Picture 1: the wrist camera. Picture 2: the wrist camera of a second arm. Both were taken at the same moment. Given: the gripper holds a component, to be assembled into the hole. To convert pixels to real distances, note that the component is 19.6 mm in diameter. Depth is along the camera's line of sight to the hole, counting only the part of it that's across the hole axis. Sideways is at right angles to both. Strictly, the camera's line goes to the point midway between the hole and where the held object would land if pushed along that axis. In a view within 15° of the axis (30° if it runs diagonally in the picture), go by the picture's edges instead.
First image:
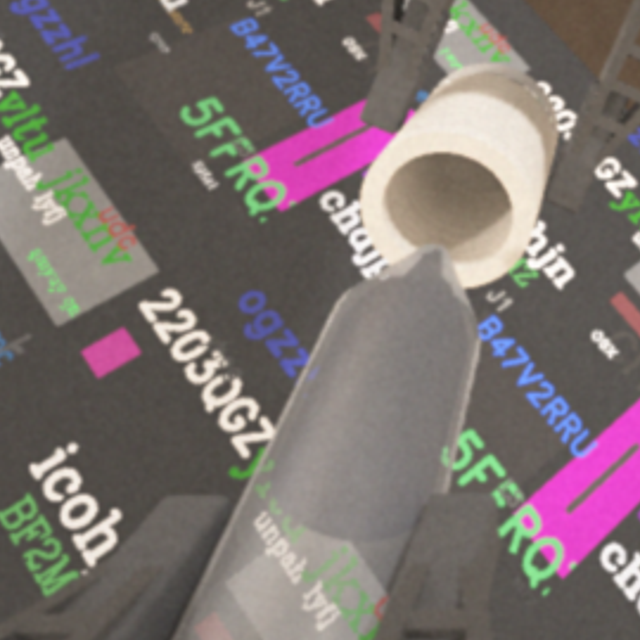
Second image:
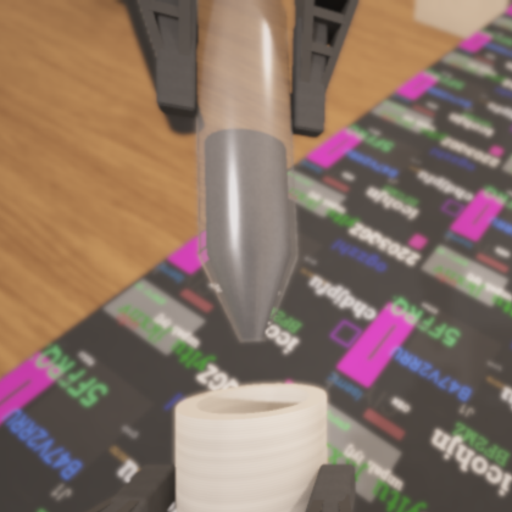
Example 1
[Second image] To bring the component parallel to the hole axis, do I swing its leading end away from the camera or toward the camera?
Away

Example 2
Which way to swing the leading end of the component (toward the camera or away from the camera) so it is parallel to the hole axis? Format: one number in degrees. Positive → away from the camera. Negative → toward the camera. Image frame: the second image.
8

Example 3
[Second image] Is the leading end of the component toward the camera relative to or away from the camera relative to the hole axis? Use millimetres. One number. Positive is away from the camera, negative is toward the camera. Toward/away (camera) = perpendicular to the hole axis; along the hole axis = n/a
2.1

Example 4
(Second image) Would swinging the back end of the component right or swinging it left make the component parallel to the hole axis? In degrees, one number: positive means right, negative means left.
1
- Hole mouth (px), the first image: (447, 212)
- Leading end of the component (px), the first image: (433, 256)
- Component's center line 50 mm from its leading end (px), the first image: (326, 561)
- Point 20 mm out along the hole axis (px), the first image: (416, 273)
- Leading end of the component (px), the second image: (253, 341)
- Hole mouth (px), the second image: (255, 398)
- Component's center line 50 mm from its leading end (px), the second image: (245, 113)
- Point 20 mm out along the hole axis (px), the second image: (254, 298)
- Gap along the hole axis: 11.2 mm
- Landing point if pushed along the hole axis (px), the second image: (253, 396)
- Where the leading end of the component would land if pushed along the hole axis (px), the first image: (449, 224)

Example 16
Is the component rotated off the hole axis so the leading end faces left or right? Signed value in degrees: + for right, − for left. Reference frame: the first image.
-4

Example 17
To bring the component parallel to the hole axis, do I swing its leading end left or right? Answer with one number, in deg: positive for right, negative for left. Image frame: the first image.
4

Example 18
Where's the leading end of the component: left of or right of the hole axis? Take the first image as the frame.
Right

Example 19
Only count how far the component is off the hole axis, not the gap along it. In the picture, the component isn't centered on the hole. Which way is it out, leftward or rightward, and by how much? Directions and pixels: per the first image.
Rightward, 1.2 mm
